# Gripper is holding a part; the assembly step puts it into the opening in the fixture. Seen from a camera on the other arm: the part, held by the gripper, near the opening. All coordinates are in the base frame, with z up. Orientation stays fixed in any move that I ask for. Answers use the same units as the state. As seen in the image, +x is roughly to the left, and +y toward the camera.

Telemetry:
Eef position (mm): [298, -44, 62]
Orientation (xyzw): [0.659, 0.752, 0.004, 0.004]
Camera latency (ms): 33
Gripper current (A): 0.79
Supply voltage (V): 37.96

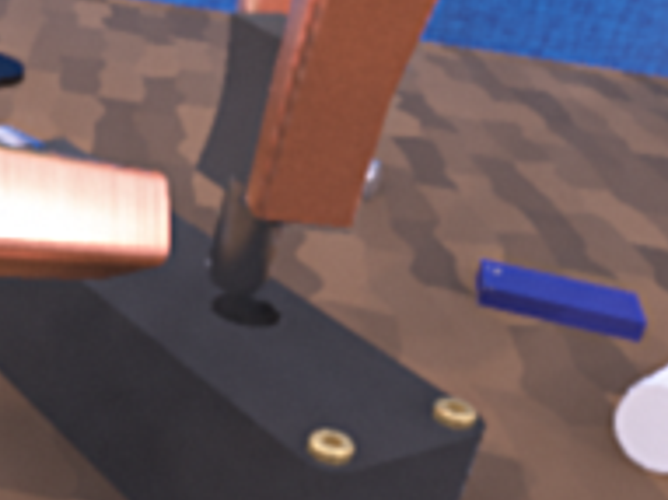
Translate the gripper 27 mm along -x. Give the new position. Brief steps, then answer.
Now at [298, -44, 62]
Move by [-27, 0, 0]
x: 298 - 27 = 271
y: -44 + 0 = -44
z: 62 + 0 = 62
=> [271, -44, 62]

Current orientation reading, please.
[0.659, 0.752, 0.004, 0.004]
